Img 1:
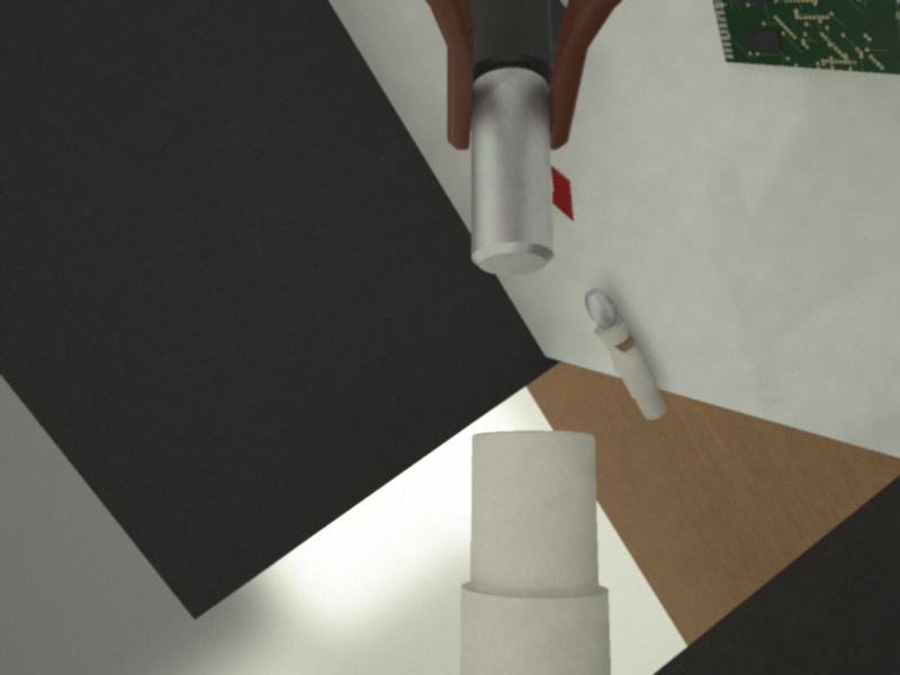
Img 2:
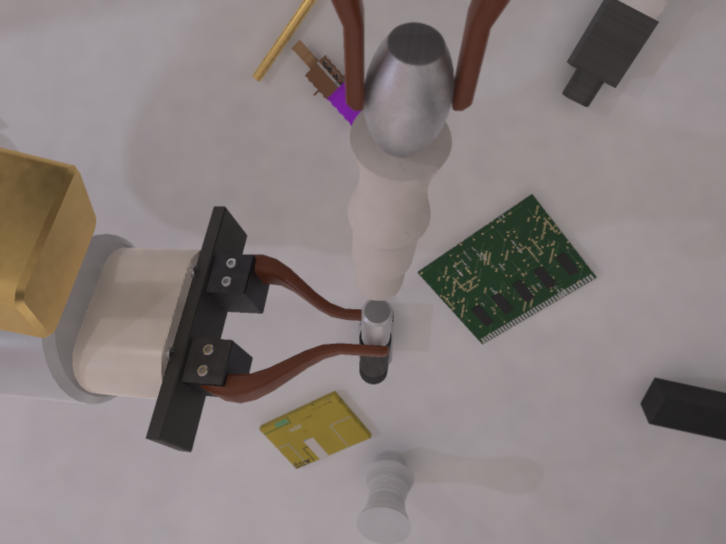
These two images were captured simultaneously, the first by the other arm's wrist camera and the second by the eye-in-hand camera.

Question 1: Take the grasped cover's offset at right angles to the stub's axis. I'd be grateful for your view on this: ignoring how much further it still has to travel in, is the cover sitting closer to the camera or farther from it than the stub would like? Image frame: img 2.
farther
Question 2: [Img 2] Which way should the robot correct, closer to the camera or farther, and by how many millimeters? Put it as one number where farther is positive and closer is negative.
-2 mm
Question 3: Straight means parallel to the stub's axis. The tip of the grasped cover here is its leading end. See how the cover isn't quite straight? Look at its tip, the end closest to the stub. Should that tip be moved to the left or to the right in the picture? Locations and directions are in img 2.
Right
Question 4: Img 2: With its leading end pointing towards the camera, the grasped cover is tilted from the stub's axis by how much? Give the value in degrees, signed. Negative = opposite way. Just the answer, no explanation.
-0.9
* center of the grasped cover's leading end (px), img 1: [532, 434]
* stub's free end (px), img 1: [512, 264]
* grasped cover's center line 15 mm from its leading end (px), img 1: [533, 565]
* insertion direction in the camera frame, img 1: [0.00, -0.97, 0.24]
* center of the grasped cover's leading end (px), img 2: [378, 278]
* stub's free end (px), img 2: [377, 311]
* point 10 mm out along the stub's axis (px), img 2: [378, 299]
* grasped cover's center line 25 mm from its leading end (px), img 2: [384, 239]
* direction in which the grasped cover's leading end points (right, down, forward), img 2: [-0.04, 0.42, 0.91]
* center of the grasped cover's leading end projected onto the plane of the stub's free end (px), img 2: [376, 305]
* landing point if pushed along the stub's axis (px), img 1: [527, 263]
